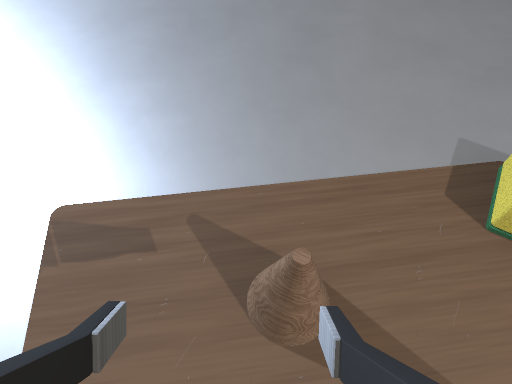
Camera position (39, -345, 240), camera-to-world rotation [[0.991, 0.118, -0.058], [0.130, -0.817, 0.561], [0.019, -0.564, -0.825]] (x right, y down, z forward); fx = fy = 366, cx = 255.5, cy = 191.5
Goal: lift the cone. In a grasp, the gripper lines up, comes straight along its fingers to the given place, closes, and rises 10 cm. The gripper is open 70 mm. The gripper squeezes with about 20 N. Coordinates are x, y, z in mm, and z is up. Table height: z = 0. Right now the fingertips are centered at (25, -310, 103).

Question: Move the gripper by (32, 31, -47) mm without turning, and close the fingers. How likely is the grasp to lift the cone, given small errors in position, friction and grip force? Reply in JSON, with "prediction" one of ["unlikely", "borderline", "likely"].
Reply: {"prediction": "unlikely"}

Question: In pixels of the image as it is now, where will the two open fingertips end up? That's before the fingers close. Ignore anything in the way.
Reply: (233, 290) and (369, 294)

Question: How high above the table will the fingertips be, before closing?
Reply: 56 mm
